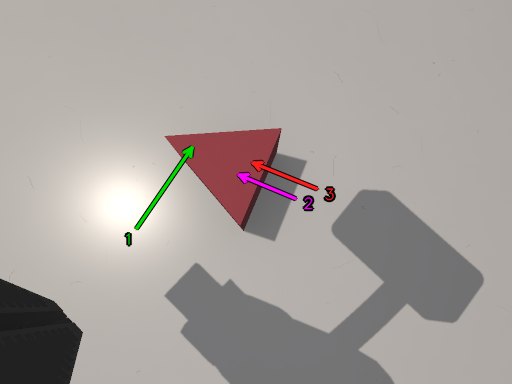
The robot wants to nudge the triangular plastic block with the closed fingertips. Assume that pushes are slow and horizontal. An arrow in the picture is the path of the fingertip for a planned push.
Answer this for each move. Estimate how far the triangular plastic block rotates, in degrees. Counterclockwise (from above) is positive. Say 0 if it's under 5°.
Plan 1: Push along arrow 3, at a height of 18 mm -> 23
